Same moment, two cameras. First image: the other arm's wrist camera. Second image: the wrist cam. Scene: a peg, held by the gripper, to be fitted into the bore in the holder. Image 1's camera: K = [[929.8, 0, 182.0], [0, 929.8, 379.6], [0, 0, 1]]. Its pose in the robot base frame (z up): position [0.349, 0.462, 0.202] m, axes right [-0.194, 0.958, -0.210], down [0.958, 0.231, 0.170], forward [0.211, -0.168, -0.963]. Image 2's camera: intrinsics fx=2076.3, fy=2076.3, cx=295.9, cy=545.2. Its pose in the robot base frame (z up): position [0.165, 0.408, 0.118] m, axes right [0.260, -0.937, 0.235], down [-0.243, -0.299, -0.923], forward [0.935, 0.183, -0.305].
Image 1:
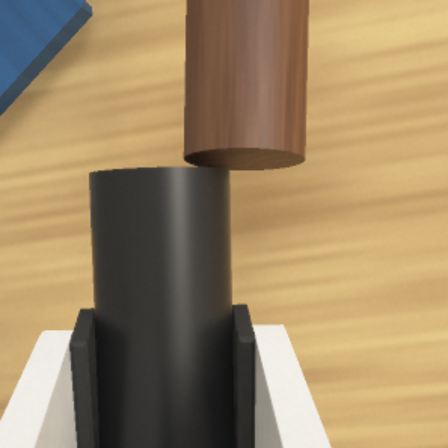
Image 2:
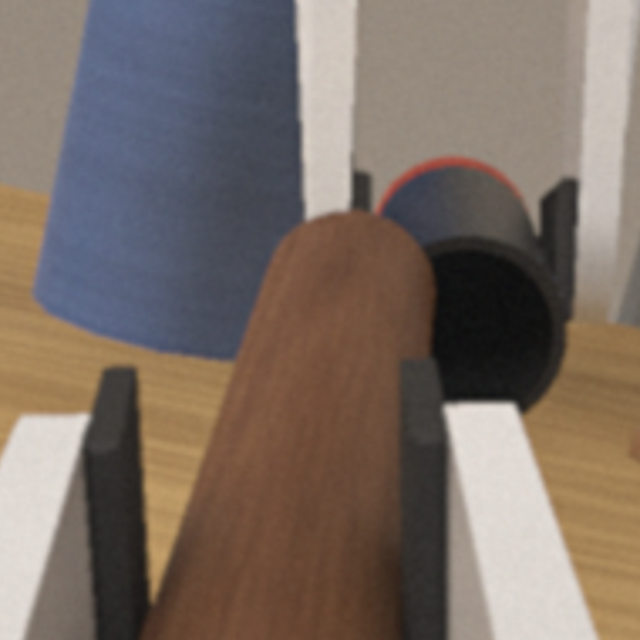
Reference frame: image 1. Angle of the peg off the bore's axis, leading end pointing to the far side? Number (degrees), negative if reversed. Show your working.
Leading end at (244, 159)
10 mm back along its center line: (245, 78)
If it were straight, that would be at (242, 76)
The difference has a component of 1.5 px to the far side
At about 1.38 px/mm, that's 1.5 / 1.38 = 1.1 mm
Its tail end leans asin(1.1 / 10) = 6° that way, so its leading end points to the near side
Final answer: -6

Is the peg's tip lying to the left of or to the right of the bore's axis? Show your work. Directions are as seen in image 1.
Leading end at (244, 159), bore at (159, 172)
Gap along the axis ≈ 1.0 mm
Pushed straight in, it lands at (244, 167)
Its miss has a component of 84.9 px right
Scale that way ≈ 7.87 px/mm
Offset = 84.9 / 7.87 = 10.8 mm
Final answer: right

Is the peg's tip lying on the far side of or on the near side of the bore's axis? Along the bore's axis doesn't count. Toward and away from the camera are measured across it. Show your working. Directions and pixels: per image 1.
Image 1: leading end at (244, 159), bore at (159, 172)
Image 2: leading end at (349, 292), bore at (466, 335)
Let g be the gap along the axis, d the offset away from image 1's camera, and s the offset to the right in image 1
s ≈ 10.8 mm
In image 1 it looks 1.2 mm out along the axis: 1.0 g - 0.06 d = 1.2
In image 2 it looks -5.5 mm out along the axis: 0.22 g + 0.95 d - 0.21 s = -5.5
Solving: g = 1.0 mm, d = -3.6 mm
Final answer: near side

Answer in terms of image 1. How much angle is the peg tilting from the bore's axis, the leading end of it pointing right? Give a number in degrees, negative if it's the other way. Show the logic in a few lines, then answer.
Leading end at (244, 159)
10 mm back along its center line: (245, 78)
If it were straight, that would be at (242, 76)
The difference has a component of 3.2 px right
At about 8.09 px/mm, that's 3.2 / 8.09 = 0.4 mm
Its tail end leans asin(0.4 / 10) = 2° that way, so its leading end points left
Final answer: -2

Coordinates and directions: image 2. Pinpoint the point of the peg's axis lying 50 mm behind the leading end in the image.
(301, 516)

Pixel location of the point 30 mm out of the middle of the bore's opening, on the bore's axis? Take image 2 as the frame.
(480, 421)

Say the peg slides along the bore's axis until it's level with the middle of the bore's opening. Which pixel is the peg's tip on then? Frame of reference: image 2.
(349, 290)
